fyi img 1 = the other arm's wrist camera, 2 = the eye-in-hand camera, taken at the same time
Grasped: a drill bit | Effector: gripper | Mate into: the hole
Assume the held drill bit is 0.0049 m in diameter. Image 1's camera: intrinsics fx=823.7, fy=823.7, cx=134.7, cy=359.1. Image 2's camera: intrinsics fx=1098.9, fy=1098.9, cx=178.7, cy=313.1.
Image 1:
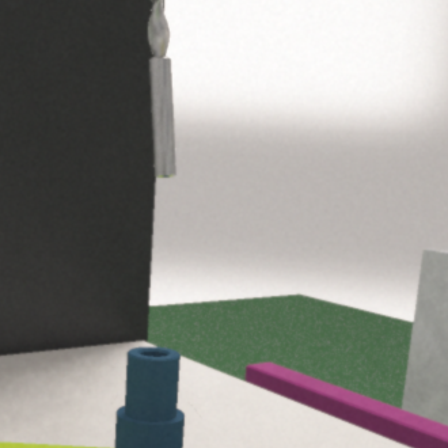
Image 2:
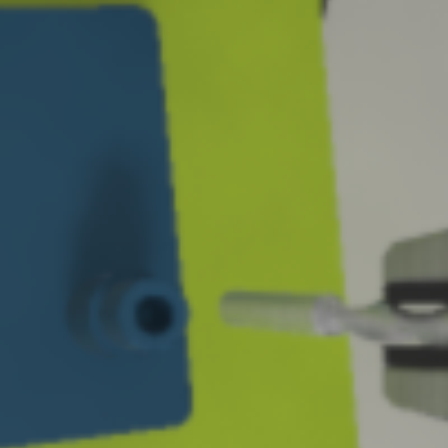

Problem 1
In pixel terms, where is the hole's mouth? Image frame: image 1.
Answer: (153, 352)
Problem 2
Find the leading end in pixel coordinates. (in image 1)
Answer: (165, 177)
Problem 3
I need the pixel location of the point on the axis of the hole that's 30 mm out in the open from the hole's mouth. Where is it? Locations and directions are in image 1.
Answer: (160, 226)
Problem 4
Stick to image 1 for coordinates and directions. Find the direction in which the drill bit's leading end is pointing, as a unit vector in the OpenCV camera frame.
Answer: [0.06, 0.98, 0.19]
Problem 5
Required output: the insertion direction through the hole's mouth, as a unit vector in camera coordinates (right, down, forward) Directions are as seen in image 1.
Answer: [-0.05, 0.97, 0.25]
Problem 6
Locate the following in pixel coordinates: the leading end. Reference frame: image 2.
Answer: (233, 307)
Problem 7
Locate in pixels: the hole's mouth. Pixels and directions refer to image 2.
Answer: (155, 314)
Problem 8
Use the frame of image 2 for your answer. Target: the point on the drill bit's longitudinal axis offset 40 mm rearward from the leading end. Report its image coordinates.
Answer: (404, 321)
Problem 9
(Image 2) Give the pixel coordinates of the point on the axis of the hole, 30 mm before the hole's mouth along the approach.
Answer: (211, 312)
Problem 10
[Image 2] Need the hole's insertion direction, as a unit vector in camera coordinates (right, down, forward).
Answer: [-0.29, 0.01, 0.96]
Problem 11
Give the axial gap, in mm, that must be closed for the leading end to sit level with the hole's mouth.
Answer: 41.0 mm
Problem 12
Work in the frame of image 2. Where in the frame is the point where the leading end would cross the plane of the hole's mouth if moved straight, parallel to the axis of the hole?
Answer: (151, 310)
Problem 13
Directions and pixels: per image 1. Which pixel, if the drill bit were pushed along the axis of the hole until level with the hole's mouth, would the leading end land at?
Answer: (156, 353)
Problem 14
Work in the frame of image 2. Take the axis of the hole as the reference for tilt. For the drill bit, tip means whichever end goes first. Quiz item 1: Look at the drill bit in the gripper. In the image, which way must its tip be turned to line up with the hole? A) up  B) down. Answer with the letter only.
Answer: B
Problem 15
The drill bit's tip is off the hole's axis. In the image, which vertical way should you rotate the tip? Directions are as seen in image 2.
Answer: Down
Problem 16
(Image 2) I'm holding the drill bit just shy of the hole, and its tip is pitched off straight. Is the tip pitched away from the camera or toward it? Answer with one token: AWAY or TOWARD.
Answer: TOWARD
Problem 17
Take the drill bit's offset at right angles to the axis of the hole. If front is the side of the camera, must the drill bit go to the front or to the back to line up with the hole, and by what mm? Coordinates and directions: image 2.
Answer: To the back, 0.6 mm.
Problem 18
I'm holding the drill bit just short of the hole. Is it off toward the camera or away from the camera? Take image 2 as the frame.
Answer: It's off toward the camera.
